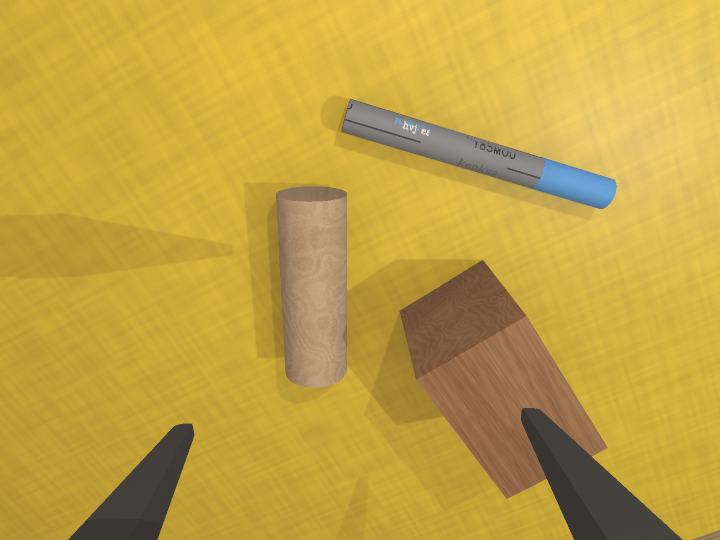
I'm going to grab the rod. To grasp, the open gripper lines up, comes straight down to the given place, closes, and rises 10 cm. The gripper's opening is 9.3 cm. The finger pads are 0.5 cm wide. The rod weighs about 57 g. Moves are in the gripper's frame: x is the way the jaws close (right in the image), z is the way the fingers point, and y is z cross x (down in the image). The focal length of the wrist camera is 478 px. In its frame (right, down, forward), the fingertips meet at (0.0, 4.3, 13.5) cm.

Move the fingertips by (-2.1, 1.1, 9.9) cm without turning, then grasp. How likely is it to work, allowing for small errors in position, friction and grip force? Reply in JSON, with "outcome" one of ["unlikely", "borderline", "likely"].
{"outcome": "unlikely"}

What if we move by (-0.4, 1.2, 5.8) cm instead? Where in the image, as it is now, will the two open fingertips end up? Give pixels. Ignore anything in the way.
(230, 357) and (459, 347)

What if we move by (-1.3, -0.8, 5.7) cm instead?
(199, 313) and (439, 303)

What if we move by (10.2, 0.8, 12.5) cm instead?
(455, 274) and (627, 267)
